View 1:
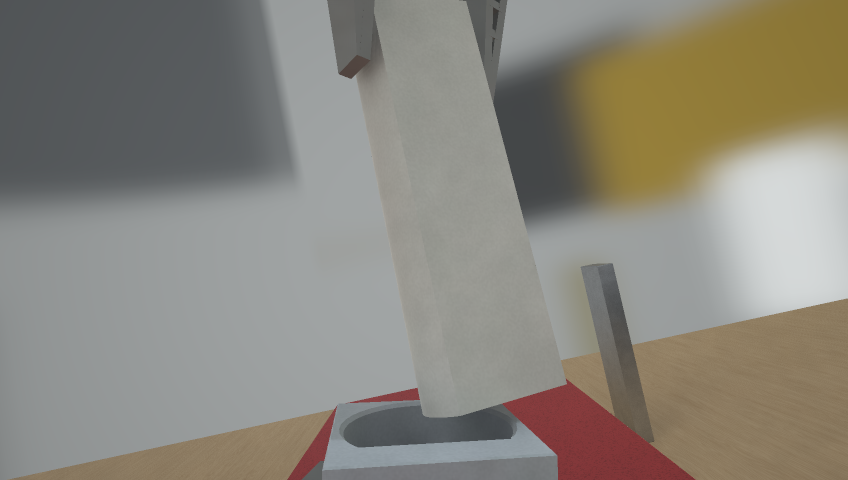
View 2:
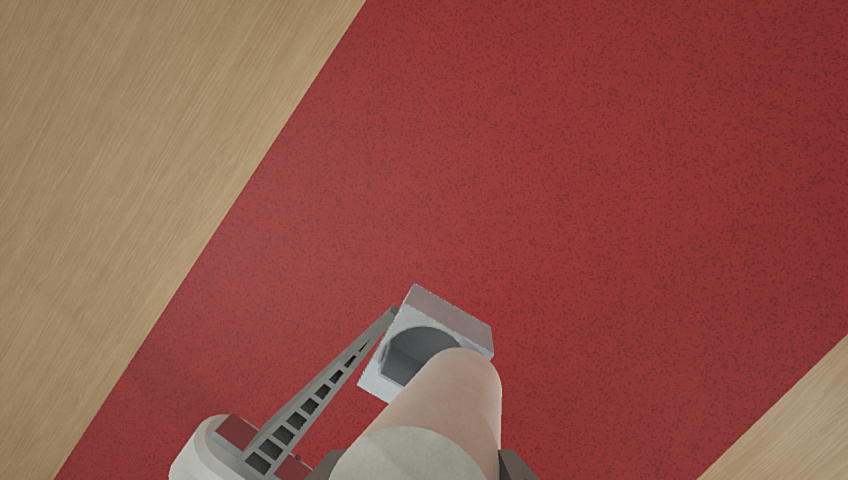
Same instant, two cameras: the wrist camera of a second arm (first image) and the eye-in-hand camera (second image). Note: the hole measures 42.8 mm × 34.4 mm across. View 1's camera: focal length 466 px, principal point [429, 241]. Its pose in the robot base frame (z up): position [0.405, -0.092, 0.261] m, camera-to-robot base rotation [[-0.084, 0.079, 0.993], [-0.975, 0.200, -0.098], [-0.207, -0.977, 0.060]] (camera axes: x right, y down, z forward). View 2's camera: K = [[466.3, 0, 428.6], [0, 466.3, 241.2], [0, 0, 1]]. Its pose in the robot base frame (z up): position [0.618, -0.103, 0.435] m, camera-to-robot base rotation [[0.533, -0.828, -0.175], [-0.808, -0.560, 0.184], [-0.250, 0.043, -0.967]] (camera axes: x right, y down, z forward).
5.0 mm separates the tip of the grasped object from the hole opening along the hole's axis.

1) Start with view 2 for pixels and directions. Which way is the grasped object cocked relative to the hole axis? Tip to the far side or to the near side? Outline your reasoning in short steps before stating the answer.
If it were straight, the grasped object would be seen about 26° from end-on
It's seen about 14° from end-on
Its rear end leans 26 - 14 = 12° to the near side, so its tip points to the far side
Answer: far side
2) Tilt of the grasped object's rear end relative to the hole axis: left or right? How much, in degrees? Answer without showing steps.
6° left
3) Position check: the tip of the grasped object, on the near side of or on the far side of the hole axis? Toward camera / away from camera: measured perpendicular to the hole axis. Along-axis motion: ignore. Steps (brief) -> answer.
View 2: tip at [459, 389], hole at [424, 370]
View 1: tip at [494, 398], hole at [428, 424]
Let g be the gap along the axis, d the offset away from view 2's camera, and s the offset to the right in view 2
s ≈ 17.8 mm
In view 2 it looks 4.7 mm out along the axis: 0.42 g + 0.9 d - 0.08 s = 4.7
In view 1 it looks 6.3 mm out along the axis: 0.96 g - 0.25 d + 0.14 s = 6.3
Solving: g = 5.1 mm, d = 4.4 mm
Answer: far side
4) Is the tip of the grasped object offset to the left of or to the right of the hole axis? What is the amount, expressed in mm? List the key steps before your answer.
Tip at [459, 389], hole at [424, 370]
Gap along the axis ≈ 5.0 mm
Pushed straight in, it lands at [459, 384]
Its miss has a component of 37.4 px right
Scale that way ≈ 2.1 px/mm
Offset = 37.4 / 2.1 = 17.8 mm
Answer: 17.8 mm right
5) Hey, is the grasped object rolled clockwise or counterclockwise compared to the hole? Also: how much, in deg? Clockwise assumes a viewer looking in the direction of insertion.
16° counterclockwise
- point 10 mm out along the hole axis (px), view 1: [427, 384]
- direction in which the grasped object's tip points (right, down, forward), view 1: [0.21, 0.96, -0.21]
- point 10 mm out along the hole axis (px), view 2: [421, 379]
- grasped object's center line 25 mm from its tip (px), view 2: [453, 404]
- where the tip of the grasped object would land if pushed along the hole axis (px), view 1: [494, 417]
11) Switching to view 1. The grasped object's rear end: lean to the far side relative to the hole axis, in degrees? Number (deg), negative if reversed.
+7
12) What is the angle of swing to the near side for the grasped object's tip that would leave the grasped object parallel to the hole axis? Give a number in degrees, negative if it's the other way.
-7
